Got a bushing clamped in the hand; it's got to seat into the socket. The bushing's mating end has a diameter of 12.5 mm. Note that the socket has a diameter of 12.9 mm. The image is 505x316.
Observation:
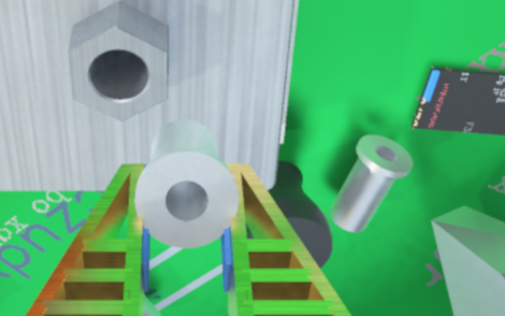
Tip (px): (184, 150)
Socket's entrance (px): (119, 76)
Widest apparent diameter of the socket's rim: 59 px
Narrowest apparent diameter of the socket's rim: 50 px
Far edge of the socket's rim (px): (119, 100)
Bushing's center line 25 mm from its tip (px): (186, 197)
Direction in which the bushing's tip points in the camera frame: [0.00, -0.36, 0.93]
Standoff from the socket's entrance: 28 mm
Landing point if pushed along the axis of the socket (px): (182, 70)
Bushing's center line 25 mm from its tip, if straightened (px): (185, 241)
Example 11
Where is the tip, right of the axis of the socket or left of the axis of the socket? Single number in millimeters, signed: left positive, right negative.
-14
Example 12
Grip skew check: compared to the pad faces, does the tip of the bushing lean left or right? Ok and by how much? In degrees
Left, 0.2 degrees
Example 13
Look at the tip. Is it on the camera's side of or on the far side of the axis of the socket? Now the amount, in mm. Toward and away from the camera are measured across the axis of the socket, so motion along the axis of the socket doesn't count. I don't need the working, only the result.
Camera's side, 2 mm
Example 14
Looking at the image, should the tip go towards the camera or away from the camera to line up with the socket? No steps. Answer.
Away
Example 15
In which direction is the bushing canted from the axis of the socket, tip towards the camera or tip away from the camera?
Away
